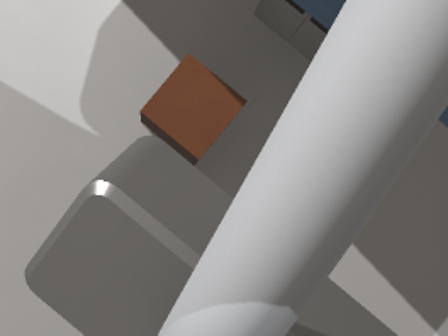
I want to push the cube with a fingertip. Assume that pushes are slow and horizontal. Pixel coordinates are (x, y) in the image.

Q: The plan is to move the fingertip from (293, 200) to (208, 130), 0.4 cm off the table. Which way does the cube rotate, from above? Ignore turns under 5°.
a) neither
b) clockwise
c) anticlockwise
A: a
